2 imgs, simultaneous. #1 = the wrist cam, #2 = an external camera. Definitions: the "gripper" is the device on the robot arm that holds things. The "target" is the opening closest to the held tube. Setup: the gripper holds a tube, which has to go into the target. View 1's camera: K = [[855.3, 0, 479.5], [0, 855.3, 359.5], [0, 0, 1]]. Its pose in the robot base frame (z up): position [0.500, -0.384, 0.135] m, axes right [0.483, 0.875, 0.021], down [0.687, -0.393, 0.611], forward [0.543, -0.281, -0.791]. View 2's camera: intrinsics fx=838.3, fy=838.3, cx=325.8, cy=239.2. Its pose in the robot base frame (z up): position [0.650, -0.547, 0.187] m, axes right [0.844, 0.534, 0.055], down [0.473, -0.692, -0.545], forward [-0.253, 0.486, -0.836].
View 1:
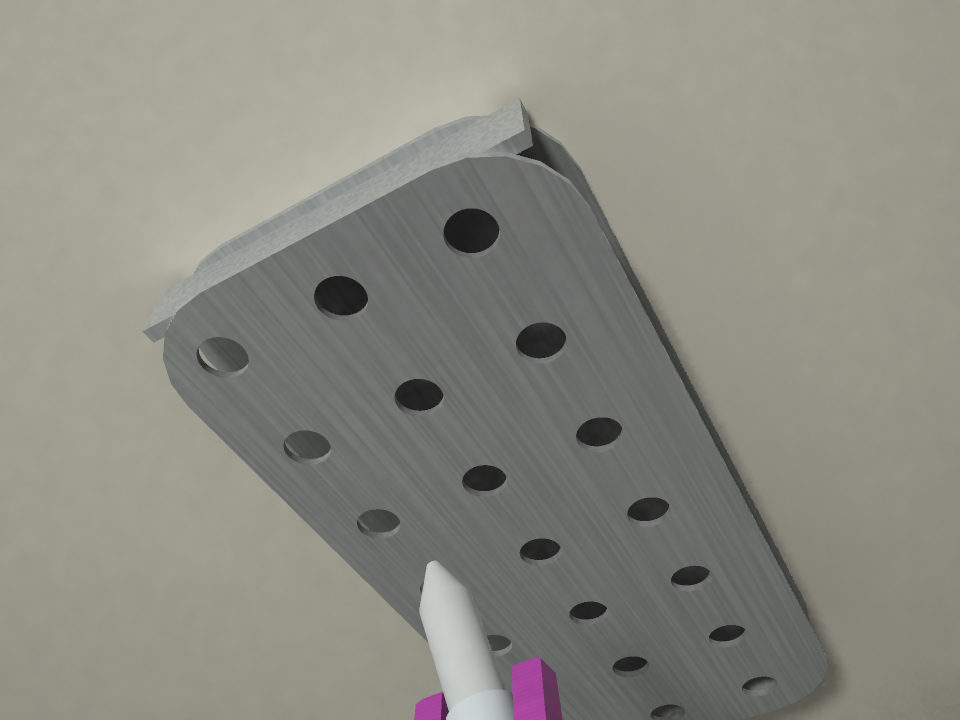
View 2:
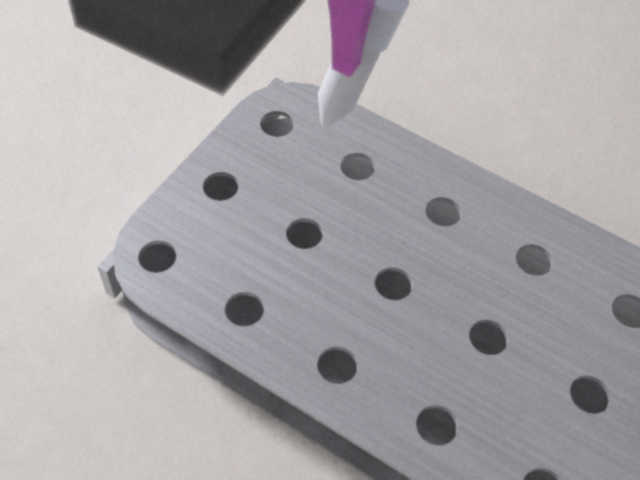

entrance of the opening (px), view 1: (419, 397)
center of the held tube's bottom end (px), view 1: (433, 565)
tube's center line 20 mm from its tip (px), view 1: (470, 677)
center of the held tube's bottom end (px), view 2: (325, 124)
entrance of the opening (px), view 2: (304, 233)
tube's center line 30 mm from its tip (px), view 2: (375, 15)
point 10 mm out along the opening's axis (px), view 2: (305, 211)
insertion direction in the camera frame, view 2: [-0.06, 0.55, 0.84]
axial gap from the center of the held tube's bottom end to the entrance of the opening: 40.7 mm
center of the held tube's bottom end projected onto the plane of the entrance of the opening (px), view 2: (316, 228)
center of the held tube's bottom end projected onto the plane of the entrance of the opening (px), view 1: (437, 397)
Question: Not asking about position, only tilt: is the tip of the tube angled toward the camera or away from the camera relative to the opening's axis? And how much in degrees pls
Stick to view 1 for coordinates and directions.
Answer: toward, 1°
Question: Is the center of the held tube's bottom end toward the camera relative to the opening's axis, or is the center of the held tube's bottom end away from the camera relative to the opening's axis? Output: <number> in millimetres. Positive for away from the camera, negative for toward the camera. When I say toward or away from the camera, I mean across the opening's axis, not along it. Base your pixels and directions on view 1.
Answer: -0.3
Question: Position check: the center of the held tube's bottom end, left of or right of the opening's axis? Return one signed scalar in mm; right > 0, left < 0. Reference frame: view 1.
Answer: +3.6
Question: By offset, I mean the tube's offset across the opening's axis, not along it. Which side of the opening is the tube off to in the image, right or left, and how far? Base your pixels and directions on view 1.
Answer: Right, 3.6 mm
